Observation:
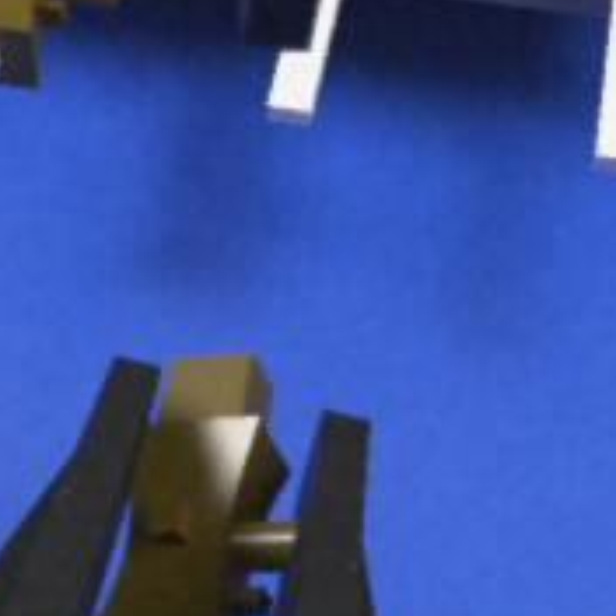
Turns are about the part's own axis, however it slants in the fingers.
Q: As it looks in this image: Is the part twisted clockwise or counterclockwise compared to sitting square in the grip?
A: counterclockwise
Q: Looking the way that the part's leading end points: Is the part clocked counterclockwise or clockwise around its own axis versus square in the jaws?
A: counterclockwise
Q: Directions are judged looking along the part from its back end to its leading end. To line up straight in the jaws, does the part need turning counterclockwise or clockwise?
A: clockwise
